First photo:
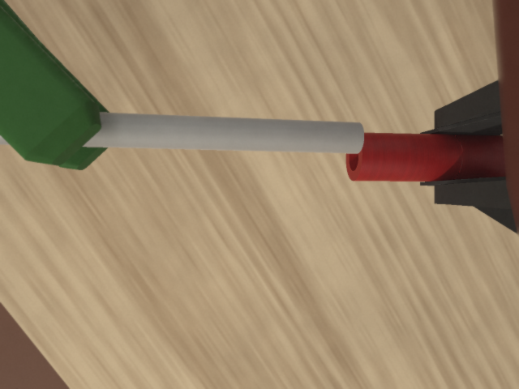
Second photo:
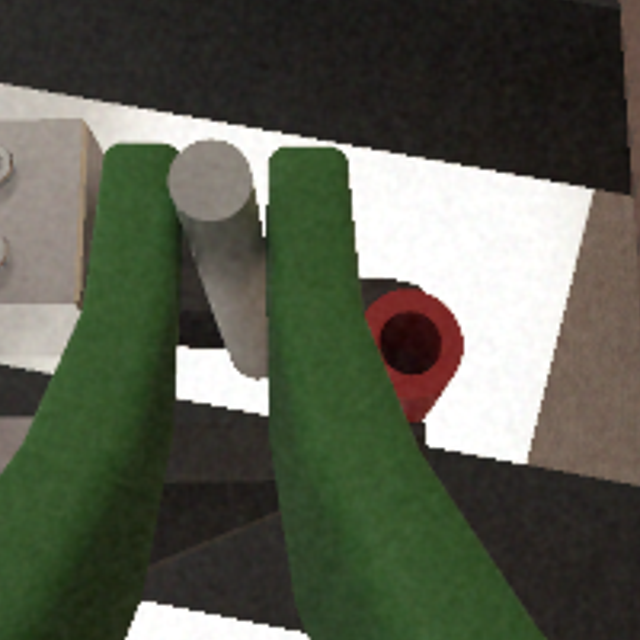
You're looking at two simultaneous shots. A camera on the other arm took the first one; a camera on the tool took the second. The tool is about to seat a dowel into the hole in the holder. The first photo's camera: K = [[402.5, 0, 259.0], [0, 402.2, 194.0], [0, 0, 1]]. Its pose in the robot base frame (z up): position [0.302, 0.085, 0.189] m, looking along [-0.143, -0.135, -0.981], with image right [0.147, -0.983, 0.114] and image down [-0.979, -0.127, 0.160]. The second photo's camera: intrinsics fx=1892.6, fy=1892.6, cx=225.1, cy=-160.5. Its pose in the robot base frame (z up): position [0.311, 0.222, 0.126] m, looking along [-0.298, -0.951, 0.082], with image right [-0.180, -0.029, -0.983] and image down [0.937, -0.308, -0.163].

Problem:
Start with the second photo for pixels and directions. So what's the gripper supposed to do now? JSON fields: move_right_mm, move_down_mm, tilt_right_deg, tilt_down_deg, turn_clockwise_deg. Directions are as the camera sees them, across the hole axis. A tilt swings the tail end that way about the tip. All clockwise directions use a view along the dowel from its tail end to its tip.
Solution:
{"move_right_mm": 12.7, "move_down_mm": -1.3, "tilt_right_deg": 4, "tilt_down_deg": 0, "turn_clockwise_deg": 0}
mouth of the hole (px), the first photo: x=353, y=156
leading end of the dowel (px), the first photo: x=357, y=138
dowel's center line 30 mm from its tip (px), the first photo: x=152, y=131
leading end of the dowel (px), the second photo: x=257, y=350
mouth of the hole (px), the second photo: x=410, y=342
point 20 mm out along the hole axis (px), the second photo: x=436, y=293
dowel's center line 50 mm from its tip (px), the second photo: x=214, y=194
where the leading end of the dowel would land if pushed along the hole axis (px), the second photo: x=257, y=358
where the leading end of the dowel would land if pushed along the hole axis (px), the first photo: x=381, y=138

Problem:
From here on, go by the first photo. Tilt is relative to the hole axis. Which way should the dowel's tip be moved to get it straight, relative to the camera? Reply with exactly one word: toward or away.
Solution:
toward

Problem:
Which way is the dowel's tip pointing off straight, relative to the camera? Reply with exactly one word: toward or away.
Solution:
away

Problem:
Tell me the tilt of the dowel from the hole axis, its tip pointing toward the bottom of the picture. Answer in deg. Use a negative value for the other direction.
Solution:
1

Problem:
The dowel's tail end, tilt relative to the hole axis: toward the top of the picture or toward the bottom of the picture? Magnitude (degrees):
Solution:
up, 1°
